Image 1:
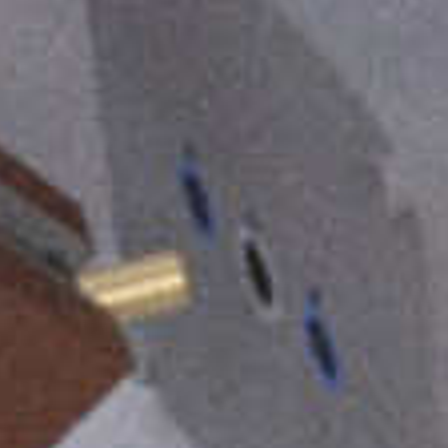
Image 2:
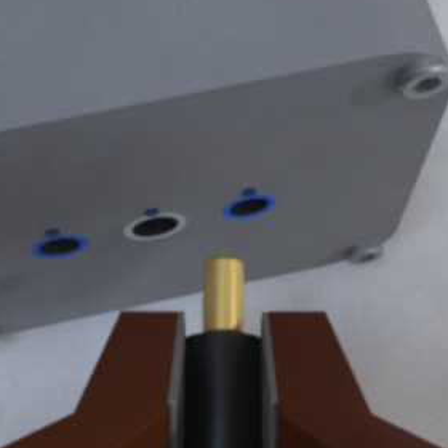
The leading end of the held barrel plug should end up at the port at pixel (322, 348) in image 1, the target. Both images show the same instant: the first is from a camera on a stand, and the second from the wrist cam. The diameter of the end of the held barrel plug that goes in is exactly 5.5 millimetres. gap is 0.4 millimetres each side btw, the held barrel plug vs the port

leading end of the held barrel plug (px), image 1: (188, 275)
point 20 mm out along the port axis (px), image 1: (128, 414)
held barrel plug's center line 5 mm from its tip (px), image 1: (136, 288)
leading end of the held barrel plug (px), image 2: (223, 258)
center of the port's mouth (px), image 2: (248, 207)
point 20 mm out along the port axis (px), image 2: (280, 334)
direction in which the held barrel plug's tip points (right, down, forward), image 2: [0.00, -0.92, 0.40]
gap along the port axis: 10.2 mm
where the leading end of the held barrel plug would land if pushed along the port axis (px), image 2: (208, 191)
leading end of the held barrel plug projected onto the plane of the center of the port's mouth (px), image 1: (287, 242)
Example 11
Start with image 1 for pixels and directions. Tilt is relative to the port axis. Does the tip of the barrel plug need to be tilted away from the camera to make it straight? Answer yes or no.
yes
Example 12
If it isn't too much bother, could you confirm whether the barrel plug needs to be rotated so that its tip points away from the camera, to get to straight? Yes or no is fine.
Yes
